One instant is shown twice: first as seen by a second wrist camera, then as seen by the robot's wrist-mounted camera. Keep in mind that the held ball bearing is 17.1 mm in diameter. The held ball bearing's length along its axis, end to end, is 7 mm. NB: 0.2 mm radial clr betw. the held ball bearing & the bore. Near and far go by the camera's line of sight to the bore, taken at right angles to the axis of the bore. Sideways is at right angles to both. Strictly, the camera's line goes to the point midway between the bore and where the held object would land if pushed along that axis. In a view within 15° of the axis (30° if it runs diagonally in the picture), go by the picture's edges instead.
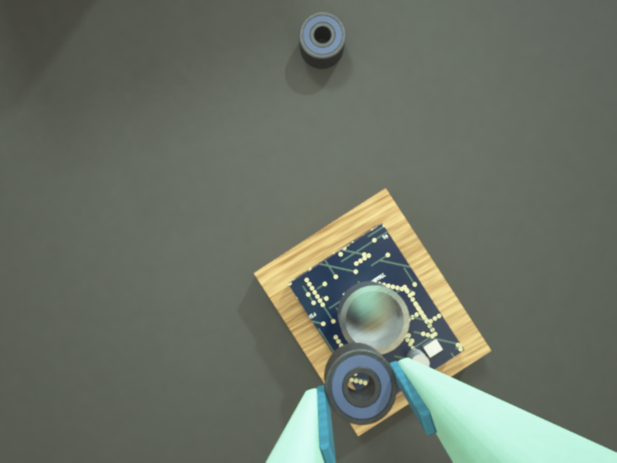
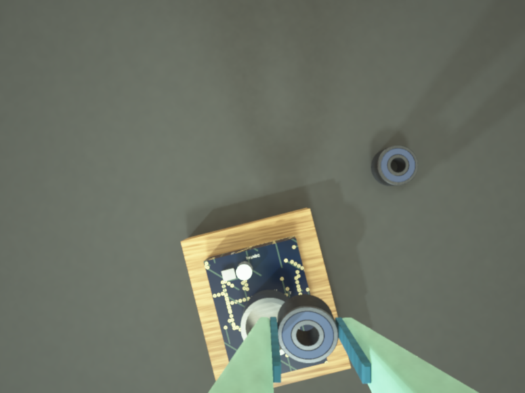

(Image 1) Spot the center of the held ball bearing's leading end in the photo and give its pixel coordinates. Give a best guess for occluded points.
(356, 376)

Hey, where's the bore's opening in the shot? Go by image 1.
(374, 320)

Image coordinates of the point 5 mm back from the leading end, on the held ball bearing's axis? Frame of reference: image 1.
(360, 384)

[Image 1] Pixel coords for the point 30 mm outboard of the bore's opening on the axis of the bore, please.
(407, 365)

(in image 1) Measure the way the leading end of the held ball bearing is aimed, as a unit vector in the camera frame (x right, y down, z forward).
[-0.01, 0.13, 0.99]

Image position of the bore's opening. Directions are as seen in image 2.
(270, 327)

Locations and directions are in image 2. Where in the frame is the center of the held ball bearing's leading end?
(305, 320)

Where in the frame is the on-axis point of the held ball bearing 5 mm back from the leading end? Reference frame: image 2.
(306, 331)

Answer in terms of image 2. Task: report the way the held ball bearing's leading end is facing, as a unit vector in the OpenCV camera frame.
[0.06, -0.10, 0.99]

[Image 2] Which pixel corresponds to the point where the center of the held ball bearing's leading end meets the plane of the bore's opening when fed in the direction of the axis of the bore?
(299, 304)

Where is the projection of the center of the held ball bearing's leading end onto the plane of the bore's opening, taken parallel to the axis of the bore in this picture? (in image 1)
(350, 357)

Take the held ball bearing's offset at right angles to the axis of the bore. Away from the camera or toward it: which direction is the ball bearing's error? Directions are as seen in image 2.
Toward the camera.

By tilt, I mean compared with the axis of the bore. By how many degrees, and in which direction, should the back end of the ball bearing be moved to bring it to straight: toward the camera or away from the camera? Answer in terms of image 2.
6°, toward the camera

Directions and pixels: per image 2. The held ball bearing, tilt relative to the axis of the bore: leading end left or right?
Right

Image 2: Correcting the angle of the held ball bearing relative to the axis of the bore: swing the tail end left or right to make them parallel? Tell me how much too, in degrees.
Right, 4°
